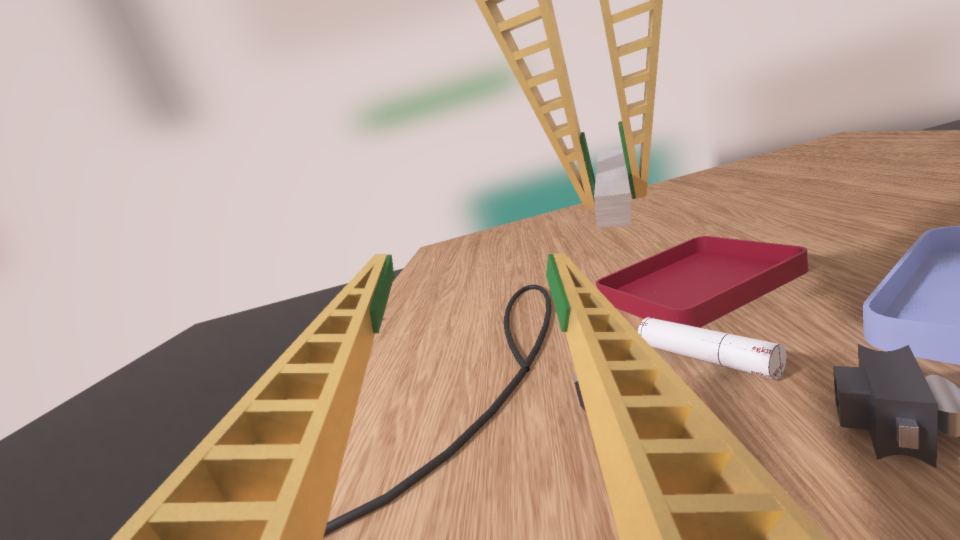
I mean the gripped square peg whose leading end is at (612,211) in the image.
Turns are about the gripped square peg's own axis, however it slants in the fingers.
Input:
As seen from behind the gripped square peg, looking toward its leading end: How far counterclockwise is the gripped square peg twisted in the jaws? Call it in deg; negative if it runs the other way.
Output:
+7
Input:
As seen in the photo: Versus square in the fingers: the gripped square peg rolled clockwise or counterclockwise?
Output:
clockwise
